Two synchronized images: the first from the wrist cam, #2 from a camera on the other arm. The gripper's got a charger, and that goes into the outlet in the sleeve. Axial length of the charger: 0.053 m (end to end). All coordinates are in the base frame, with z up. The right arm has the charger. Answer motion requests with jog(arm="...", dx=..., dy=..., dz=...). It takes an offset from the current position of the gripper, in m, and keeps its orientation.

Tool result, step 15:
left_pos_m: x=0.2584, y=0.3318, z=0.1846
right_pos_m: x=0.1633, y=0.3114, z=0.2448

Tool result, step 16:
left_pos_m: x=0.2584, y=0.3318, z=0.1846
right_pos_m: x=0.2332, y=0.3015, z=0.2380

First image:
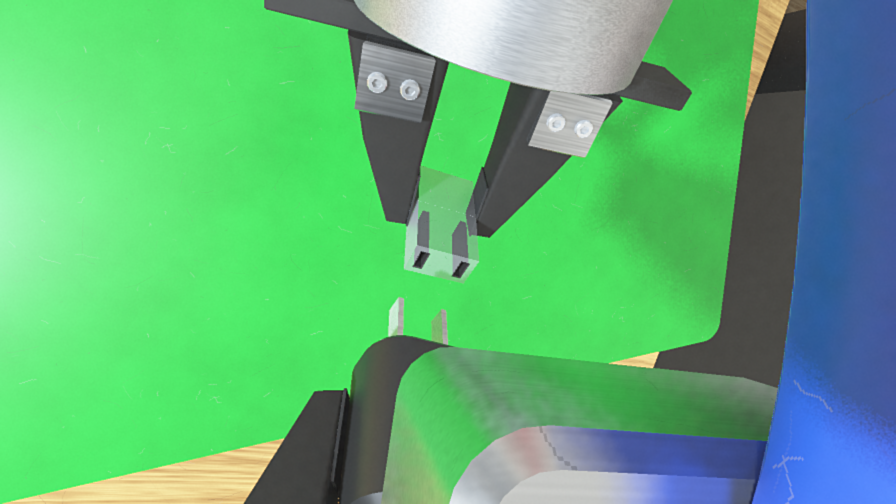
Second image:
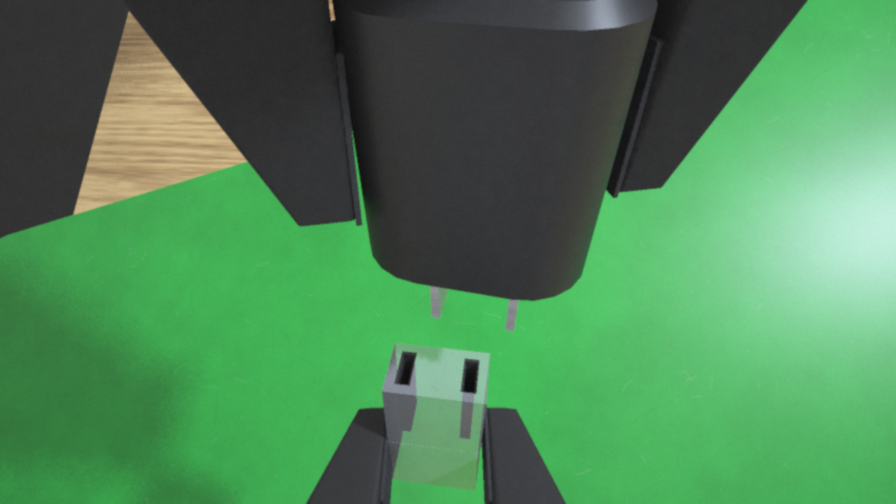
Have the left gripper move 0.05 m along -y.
jog(arm="left", dx=0.0000, dy=-0.0500, dz=0.0000)
